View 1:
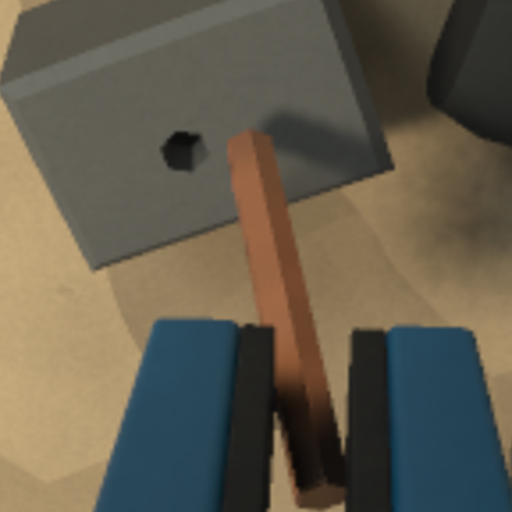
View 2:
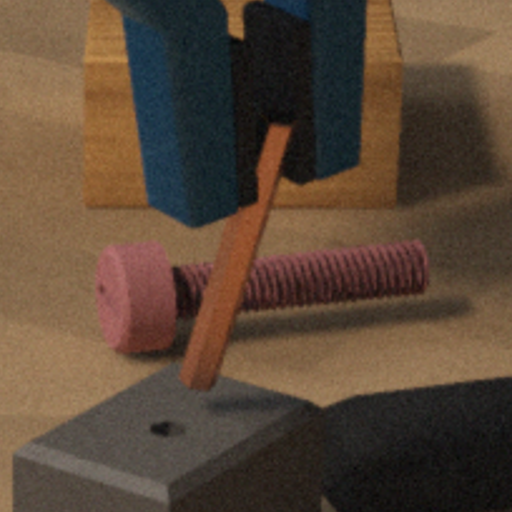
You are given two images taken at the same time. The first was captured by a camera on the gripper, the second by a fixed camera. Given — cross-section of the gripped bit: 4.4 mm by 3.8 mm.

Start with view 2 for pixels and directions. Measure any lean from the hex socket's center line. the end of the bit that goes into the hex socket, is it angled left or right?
left

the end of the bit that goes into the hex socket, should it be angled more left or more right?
right

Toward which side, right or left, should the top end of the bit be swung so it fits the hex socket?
left

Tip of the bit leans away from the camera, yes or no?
Yes

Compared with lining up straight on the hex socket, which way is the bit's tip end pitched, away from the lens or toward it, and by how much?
Away from the lens, 10°

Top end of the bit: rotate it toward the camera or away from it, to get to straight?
Away

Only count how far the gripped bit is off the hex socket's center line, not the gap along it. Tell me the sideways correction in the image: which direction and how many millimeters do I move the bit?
Left, 3 mm

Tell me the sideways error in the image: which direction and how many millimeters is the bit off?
Right, 3 mm

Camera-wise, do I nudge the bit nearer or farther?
nearer

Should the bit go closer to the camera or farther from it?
Closer

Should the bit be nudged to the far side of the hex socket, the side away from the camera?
No

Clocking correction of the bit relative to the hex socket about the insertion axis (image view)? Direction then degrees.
CCW 20 deg

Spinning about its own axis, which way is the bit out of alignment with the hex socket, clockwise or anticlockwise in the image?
It's out clockwise.
